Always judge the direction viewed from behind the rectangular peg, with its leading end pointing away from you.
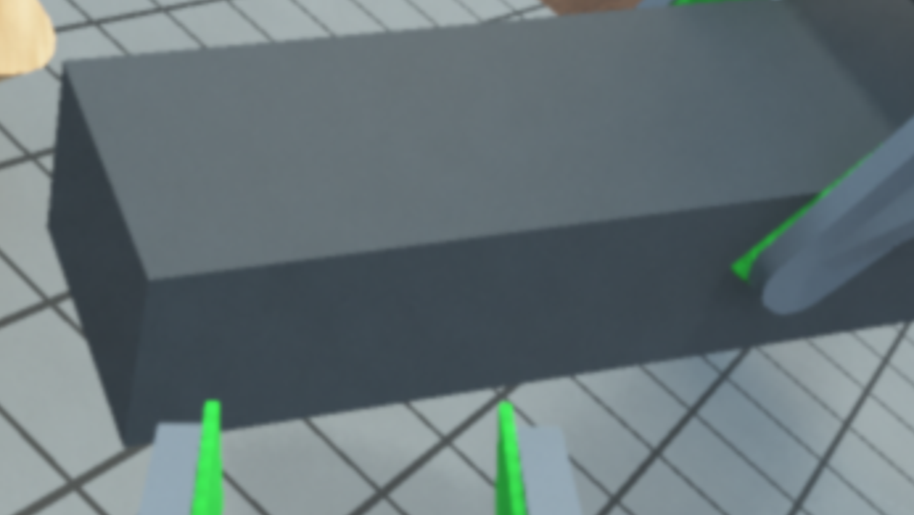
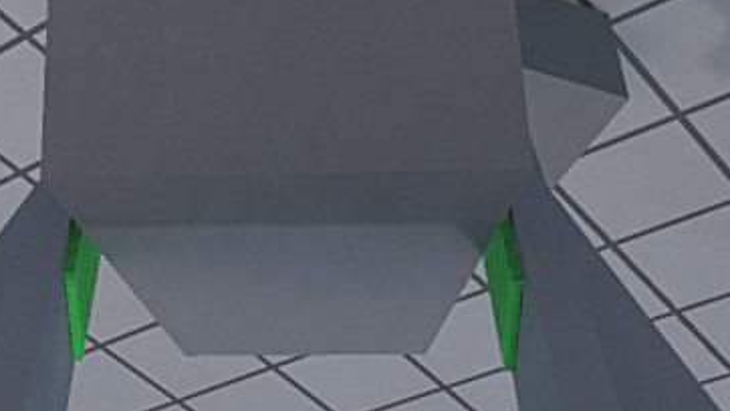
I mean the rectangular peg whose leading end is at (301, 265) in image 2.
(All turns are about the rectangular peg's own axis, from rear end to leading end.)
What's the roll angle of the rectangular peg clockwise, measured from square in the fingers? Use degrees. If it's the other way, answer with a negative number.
-2
